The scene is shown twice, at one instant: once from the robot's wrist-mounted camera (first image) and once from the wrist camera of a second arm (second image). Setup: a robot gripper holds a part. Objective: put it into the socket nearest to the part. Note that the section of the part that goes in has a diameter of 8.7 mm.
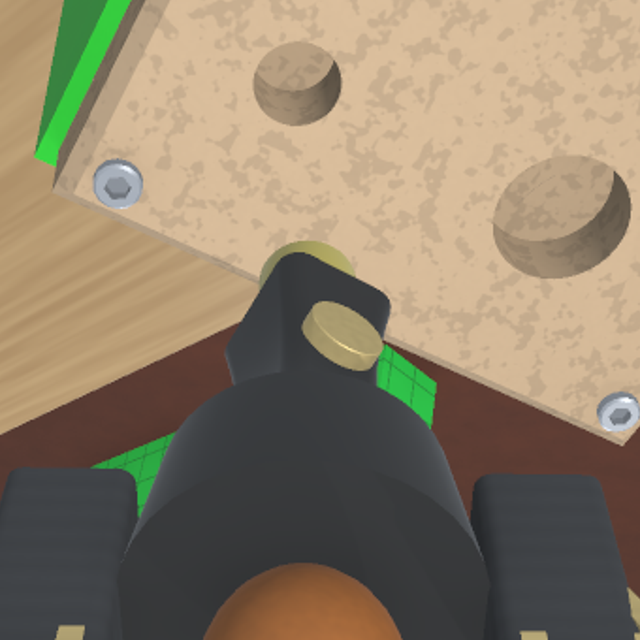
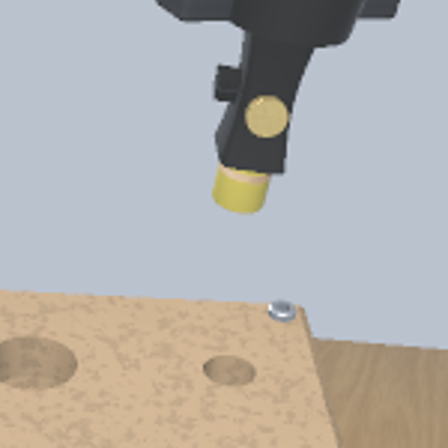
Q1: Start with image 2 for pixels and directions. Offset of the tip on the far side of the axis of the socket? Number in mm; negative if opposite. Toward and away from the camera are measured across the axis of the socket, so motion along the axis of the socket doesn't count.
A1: 4.4

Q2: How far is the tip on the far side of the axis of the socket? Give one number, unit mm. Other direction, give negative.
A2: 4.4

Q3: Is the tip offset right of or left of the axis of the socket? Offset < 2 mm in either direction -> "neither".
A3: Left

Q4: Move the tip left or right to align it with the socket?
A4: Right

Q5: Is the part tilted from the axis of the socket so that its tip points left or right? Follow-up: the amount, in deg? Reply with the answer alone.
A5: 5 deg left
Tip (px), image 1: (307, 282)
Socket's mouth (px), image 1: (297, 84)
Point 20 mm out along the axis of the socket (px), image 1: (308, 176)
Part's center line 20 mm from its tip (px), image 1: (306, 405)
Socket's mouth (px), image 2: (229, 370)
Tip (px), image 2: (237, 200)
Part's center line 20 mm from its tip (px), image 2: (265, 88)
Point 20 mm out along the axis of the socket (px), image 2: (243, 271)
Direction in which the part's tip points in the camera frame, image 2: [-0.26, 0.85, 0.47]
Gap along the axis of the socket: 30.3 mm
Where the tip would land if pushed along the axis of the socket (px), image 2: (216, 354)
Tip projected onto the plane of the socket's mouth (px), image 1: (290, 130)

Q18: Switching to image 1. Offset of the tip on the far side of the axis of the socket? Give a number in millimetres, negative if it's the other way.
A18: 5.0

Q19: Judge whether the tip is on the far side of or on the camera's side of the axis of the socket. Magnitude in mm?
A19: 5.0 mm to the far side
